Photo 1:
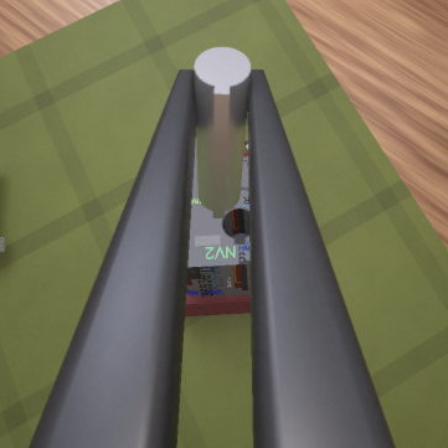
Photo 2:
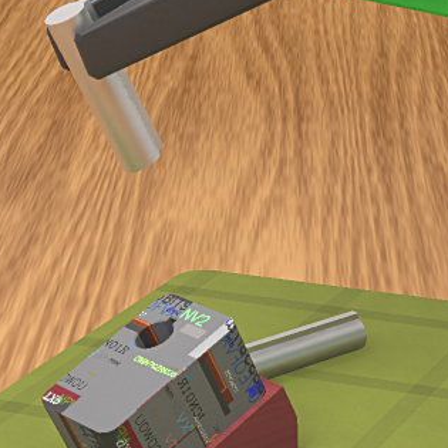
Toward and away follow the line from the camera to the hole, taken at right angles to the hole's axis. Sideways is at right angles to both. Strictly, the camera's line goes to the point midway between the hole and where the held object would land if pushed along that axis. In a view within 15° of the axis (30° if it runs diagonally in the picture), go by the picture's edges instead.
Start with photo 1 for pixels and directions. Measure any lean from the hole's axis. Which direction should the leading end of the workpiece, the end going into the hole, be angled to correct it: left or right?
right
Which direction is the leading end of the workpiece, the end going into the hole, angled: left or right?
left
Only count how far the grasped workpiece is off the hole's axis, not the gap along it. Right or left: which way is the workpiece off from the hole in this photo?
It's off to the left.
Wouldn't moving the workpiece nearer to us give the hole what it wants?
No
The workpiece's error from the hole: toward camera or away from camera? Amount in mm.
Toward camera, 17.2 mm.
